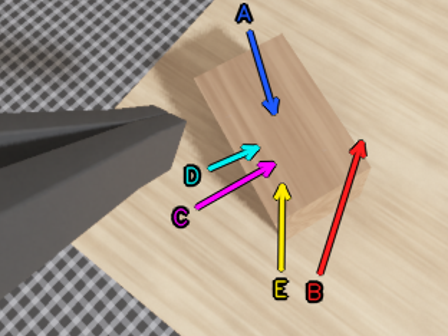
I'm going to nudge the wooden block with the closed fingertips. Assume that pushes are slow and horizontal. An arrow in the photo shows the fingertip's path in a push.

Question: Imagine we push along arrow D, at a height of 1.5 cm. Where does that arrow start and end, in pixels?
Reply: From [210, 168] to [256, 148]

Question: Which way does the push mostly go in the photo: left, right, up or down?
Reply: right

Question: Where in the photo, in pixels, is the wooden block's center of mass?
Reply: [283, 141]

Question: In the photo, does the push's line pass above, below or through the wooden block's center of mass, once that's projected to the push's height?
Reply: Above it

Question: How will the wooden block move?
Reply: It slides, and turns clockwise by about 15° (seen from above).
